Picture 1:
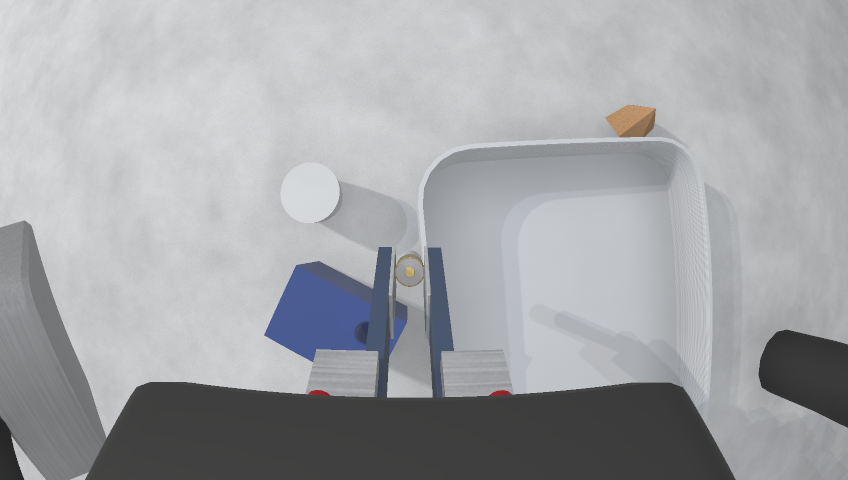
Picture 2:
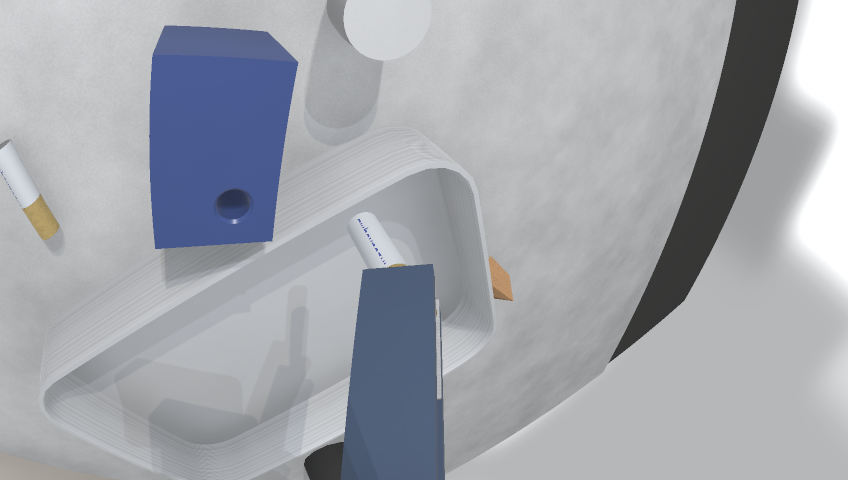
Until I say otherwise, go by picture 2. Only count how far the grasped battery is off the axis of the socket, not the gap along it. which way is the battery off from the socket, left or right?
right

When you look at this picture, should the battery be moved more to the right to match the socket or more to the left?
left

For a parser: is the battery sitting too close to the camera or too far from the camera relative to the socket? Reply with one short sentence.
It is too far from the camera.

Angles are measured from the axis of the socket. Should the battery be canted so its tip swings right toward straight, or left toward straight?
Left
